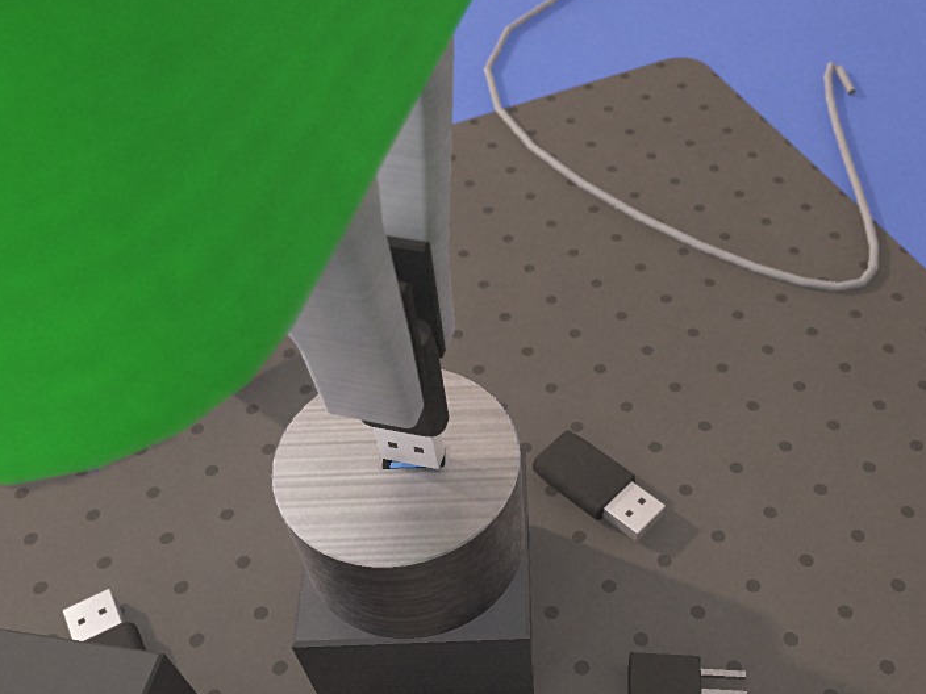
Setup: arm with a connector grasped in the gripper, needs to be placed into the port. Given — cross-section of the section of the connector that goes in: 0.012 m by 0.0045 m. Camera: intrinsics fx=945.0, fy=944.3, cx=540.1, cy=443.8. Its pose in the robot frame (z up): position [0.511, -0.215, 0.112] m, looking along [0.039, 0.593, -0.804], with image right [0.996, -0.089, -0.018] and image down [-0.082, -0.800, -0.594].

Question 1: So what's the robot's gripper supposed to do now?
Roll the connector 16° counterclockwise, as seen from its back end. Then slide it straight in.
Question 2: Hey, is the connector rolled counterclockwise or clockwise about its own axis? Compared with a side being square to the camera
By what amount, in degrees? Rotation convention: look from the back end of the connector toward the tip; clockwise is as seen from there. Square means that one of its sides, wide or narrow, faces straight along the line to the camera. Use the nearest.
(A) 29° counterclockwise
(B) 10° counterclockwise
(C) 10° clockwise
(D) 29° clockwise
D
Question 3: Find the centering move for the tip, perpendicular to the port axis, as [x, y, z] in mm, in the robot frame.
[0.0, 0.1, 0.0]
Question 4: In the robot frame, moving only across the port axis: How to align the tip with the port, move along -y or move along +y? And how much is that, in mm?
0.1 mm +y
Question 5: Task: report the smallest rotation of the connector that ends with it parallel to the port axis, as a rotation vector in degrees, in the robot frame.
[0, 0, 0]
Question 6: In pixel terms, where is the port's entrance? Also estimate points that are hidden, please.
(413, 458)
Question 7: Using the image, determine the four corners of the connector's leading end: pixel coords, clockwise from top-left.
(388, 441), (445, 452), (438, 470), (381, 458)
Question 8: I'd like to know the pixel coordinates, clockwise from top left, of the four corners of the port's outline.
(383, 449), (445, 447), (444, 467), (381, 469)
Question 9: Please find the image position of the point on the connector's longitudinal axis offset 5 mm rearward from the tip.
(409, 440)
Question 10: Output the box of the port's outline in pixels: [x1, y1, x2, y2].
[381, 447, 445, 469]
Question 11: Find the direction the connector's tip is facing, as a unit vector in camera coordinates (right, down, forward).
[0.02, 0.59, 0.80]
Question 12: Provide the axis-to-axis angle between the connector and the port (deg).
0
